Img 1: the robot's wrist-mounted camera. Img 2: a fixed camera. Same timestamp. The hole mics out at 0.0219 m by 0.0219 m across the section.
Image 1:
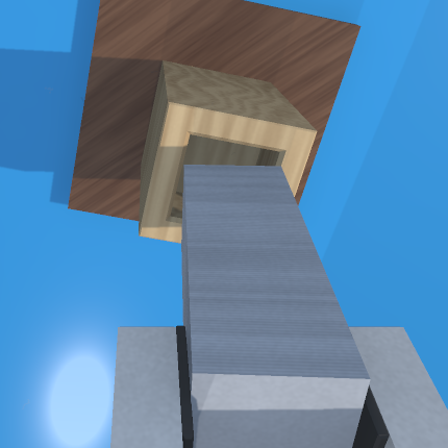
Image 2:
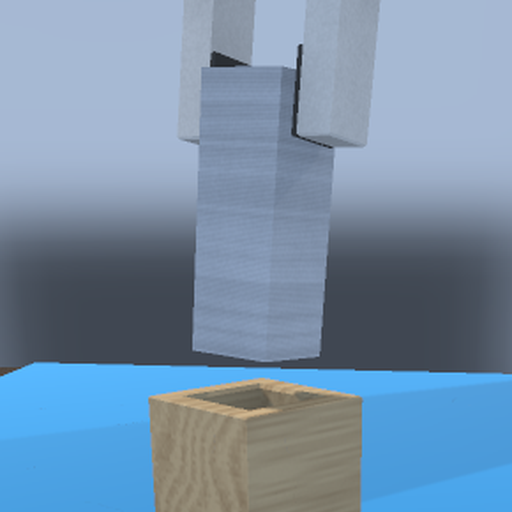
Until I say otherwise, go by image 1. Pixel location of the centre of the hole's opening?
(224, 186)
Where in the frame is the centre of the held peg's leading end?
(229, 207)
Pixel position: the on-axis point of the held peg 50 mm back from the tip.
(262, 385)
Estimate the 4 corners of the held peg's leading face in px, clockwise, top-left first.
(184, 164), (281, 166), (270, 246), (181, 244)
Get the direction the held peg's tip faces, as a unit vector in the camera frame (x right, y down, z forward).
[0.04, -0.46, 0.89]
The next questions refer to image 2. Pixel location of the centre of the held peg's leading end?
(256, 353)
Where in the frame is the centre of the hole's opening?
(255, 395)
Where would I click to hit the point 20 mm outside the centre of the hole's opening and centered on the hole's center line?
(253, 307)
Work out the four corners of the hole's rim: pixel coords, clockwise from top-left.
(189, 395), (259, 384), (321, 395), (249, 409)
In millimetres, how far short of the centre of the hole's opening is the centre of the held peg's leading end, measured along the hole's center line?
9.6 mm
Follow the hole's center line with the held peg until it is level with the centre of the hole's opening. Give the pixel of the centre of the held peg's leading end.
(257, 395)
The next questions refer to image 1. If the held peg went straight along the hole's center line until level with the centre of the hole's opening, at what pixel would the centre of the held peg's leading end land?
(223, 189)
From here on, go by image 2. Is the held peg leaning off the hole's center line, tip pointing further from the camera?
No
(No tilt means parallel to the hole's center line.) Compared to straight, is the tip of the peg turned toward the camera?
Yes
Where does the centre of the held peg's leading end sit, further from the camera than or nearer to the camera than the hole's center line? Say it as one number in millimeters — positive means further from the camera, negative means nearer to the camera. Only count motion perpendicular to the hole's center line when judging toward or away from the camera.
0.6
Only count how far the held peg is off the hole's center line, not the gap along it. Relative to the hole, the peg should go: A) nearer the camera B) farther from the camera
A
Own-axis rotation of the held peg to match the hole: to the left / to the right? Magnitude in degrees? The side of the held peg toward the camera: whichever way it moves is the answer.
Left, 11 degrees
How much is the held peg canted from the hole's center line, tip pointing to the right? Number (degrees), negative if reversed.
-4
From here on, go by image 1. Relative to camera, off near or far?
Far
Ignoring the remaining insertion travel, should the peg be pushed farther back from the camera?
No.
